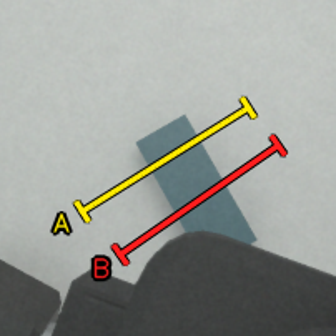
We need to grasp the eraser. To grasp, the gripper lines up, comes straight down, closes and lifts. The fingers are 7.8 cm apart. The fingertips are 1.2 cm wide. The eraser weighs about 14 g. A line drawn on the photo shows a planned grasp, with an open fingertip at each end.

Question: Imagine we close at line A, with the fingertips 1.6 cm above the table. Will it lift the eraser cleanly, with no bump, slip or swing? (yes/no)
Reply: no
